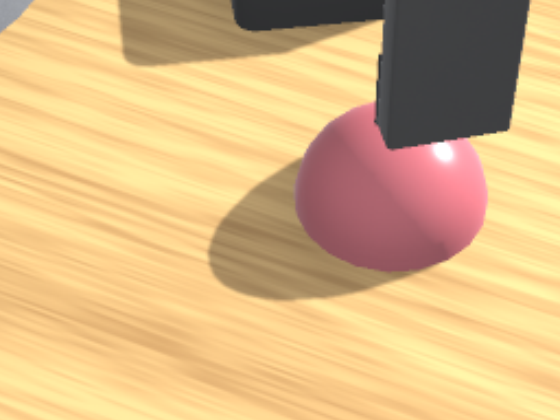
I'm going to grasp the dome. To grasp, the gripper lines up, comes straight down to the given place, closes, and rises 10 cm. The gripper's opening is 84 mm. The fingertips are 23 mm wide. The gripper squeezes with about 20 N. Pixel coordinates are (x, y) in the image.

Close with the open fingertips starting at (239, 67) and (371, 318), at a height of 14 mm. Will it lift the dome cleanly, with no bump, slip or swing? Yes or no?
No
